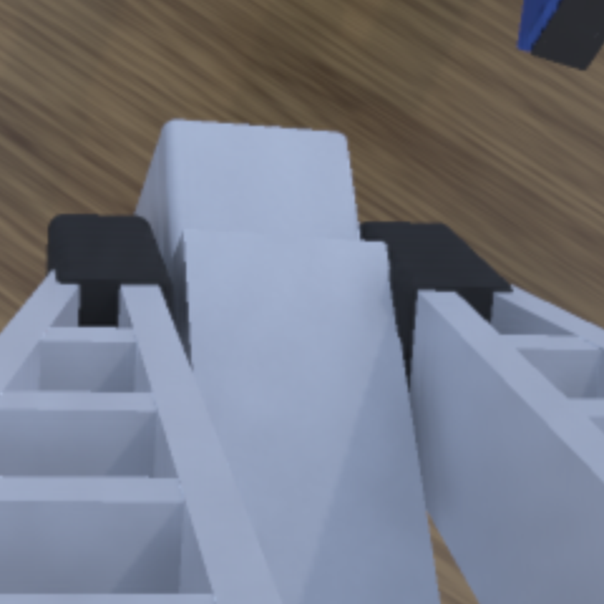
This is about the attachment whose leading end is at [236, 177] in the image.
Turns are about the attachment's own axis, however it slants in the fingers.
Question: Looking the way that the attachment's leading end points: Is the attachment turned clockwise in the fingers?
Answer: yes

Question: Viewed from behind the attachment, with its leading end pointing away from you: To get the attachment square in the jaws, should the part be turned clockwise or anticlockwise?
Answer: anticlockwise

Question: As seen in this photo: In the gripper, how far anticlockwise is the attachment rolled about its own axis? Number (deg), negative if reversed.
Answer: -5
